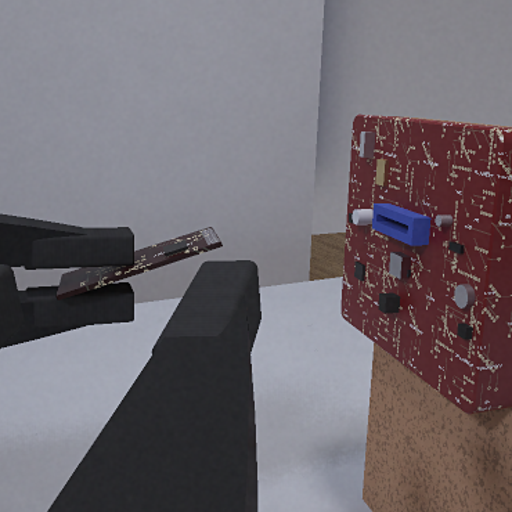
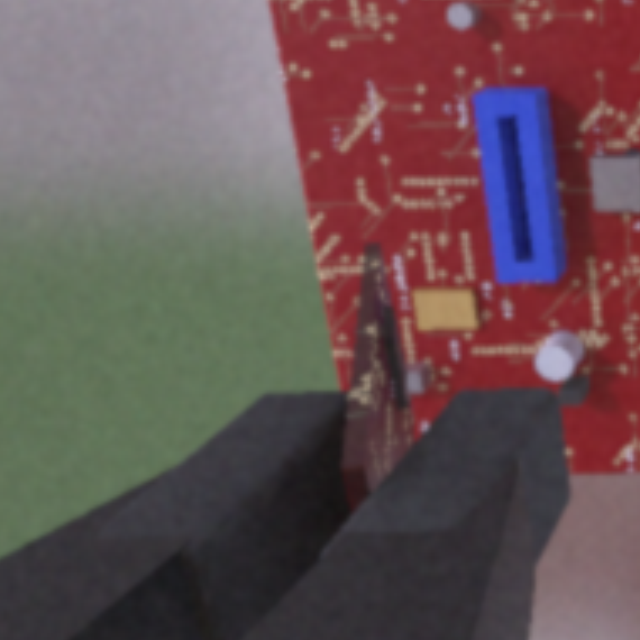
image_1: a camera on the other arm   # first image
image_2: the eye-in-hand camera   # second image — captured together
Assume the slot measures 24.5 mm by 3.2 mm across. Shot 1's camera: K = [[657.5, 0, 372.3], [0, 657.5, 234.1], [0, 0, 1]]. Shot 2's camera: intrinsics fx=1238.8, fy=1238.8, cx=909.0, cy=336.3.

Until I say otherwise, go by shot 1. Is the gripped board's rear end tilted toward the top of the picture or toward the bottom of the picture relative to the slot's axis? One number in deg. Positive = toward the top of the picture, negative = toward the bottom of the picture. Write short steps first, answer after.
Tip at (217, 235)
30 mm back along its center line: (124, 265)
If it were straight, that would be at (119, 238)
The difference has a component of 28.3 px toward the bottom of the picture
At about 3.21 px/mm, that's 28.3 / 3.21 = 8.8 mm
Its rear end leans asin(8.8 / 30) = 17° that way, so its tip points toward the top of the picture
=> -17
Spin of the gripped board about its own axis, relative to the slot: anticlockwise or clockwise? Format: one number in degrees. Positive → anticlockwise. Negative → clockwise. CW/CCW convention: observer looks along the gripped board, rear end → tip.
0
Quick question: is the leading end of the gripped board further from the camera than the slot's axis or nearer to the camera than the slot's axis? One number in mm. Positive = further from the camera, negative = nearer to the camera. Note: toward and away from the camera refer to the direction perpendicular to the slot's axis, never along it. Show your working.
Shot 1: tip at (217, 235), slot at (391, 223)
Shot 2: tip at (390, 335), slot at (515, 190)
Let g be the gap along the axis, d the offset away from shot 1's camera, and s the offset downward in shot 1
s ≈ 3.1 mm
In shot 1 it looks 57.2 mm out along the axis: 0.88 g + 0.48 d = 57.2
In shot 2 it looks 3.4 mm across the axis (down is positive): 0.9 d + 0.43 s = 3.4
Solving: g = 63.7 mm, d = 2.3 mm
=> +2.3
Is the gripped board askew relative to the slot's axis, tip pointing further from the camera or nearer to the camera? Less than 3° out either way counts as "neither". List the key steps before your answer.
If it were straight, the gripped board would be seen about 77° from end-on
It's seen about 87° from end-on
Its rear end leans 87 - 77 = 10° further from the camera, so its tip points nearer to the camera
=> Nearer
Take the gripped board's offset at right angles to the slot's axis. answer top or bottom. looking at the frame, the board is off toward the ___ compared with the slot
bottom
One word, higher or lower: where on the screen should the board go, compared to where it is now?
higher
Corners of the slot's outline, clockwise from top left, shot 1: (376, 213), (408, 225), (407, 234), (376, 221)
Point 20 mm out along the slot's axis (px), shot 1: (341, 224)
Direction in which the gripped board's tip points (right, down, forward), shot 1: [0.91, -0.31, 0.28]
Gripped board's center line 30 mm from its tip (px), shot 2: (385, 466)
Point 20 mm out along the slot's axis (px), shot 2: (477, 222)
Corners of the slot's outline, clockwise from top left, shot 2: (496, 115), (516, 115), (534, 262), (515, 263)
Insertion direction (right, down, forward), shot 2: [-0.02, -0.35, 0.94]
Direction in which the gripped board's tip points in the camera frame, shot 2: [-0.34, -0.41, 0.85]
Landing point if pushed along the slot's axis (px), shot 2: (538, 200)
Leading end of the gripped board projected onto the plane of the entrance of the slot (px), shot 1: (388, 231)
